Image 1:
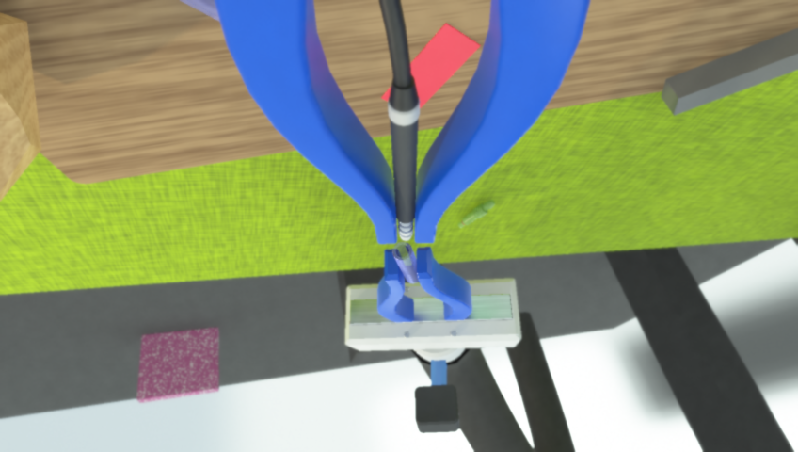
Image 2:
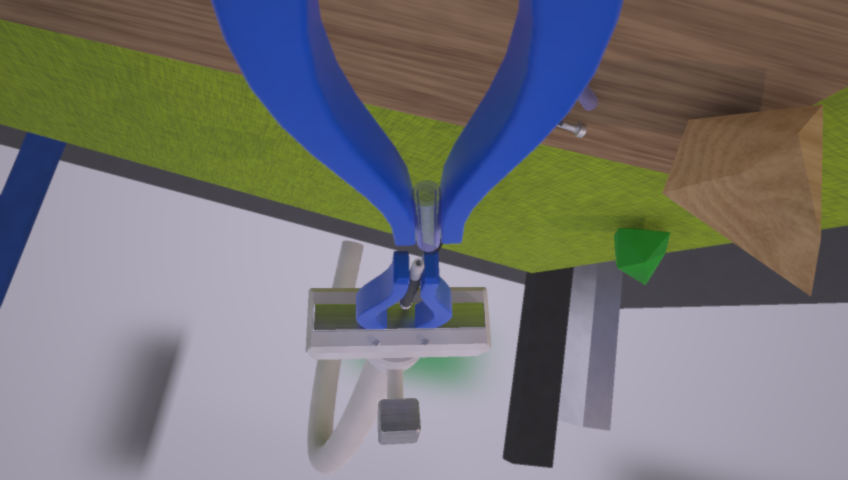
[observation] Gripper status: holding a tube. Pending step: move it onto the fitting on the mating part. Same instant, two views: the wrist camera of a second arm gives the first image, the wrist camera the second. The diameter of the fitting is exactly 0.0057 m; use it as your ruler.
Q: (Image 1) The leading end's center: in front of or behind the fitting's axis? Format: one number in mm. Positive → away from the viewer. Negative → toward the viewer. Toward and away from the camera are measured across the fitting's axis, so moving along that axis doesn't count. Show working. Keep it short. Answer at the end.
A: Image 1: leading end at [402, 251], fitting at [405, 235]
Image 2: leading end at [428, 241], fitting at [418, 262]
Let g be the gap along the axis, d the offset away from image 1's camera, and s the offset to the right in image 1
s ≈ -1.6 mm
In image 1 it looks 6.9 mm out along the axis: 0.36 g - 0.93 d - 0.01 s = 6.9
In image 2 it looks 9.1 mm out along the axis: 0.31 g + 0.9 d - 0.29 s = 9.1
Solving: g = 23.2 mm, d = 1.6 mm
Answer: 1.6
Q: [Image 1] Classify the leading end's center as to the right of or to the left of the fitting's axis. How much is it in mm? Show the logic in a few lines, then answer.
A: Leading end at [402, 251], fitting at [405, 235]
Gap along the axis ≈ 23.3 mm
Pushed straight on, it lands at [401, 231]
Its miss has a component of 4.2 px to the left
Scale that way ≈ 2.54 px/mm
Offset = 4.2 / 2.54 = 1.7 mm
Answer: 1.7 mm left
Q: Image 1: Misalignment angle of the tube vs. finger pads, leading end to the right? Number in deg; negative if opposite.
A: 0
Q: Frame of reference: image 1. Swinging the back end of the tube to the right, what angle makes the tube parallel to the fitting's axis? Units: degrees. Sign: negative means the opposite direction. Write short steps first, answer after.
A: Leading end at [402, 251]
30 mm back along its center line: [410, 269]
If it were straight, that would be at [403, 270]
The difference has a component of 7.6 px to the right
At about 1.98 px/mm, that's 7.6 / 1.98 = 3.8 mm
Its back end leans asin(3.8 / 30) = 7° that way, so its leading end points to the left
Answer: -7
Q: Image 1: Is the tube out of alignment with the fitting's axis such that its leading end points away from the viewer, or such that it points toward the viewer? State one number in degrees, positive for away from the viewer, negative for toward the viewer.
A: -1
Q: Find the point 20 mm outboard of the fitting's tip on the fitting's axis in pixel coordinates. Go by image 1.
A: [406, 251]
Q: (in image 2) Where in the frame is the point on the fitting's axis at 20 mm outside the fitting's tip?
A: [423, 247]
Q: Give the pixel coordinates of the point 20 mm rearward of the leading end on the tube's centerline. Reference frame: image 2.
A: [427, 221]
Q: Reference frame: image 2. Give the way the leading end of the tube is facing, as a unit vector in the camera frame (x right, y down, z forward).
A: [0.02, 0.35, 0.94]
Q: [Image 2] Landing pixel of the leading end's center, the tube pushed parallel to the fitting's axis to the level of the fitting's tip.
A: [422, 259]
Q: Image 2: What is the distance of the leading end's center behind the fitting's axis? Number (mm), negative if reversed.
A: 2.0
